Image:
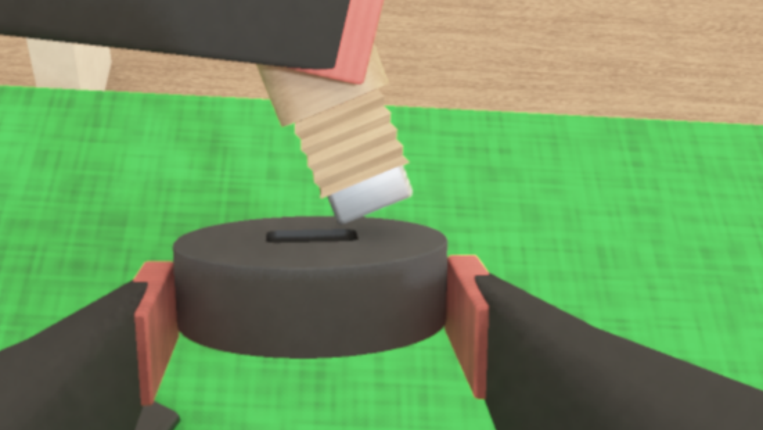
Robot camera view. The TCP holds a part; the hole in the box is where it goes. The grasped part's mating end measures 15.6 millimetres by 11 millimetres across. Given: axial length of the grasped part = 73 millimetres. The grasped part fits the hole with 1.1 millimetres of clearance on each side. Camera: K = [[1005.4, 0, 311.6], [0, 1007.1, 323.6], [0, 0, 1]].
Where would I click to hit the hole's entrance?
(311, 235)

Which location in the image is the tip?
(374, 206)

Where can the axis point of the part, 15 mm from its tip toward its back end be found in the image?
(346, 134)

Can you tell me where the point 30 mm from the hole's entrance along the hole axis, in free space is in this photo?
(308, 77)

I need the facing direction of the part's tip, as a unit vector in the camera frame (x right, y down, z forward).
[0.38, 0.89, 0.24]

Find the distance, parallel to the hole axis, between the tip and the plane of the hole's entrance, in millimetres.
5 mm

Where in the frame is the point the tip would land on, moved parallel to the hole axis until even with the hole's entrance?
(374, 232)

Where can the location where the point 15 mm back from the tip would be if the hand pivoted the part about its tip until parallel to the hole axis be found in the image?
(374, 128)

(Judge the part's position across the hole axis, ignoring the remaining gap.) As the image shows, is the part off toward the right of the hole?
Yes

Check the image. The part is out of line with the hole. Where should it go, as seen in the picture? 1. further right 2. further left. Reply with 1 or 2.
2

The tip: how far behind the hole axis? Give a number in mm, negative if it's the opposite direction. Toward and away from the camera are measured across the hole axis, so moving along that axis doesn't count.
+3

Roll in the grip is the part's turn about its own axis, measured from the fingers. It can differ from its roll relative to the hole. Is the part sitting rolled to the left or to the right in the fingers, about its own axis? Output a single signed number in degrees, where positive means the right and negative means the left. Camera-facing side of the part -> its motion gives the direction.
-12

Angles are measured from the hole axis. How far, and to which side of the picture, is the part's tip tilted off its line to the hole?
21° to the right

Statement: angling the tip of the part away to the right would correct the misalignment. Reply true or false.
false
